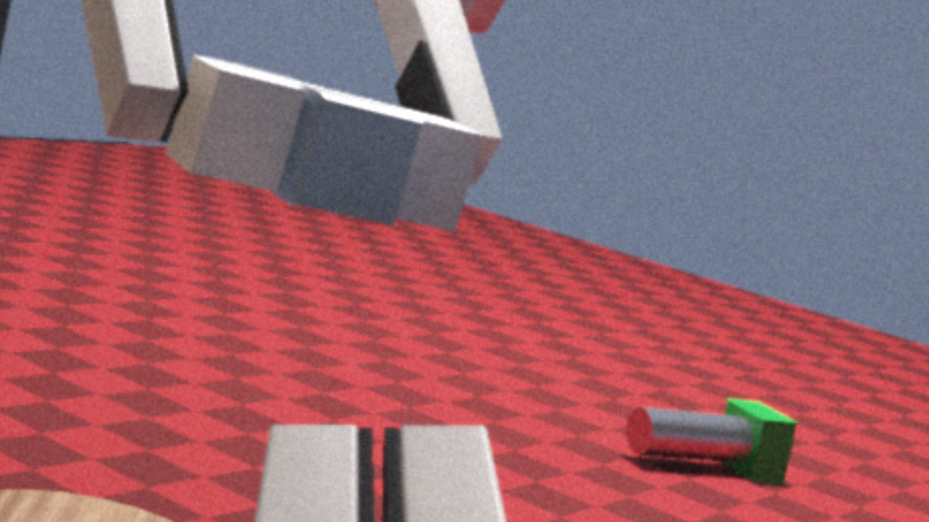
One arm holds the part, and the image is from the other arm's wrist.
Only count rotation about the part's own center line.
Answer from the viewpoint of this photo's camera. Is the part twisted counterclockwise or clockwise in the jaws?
clockwise
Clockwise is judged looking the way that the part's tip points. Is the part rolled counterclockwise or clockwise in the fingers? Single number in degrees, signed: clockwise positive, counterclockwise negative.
-5
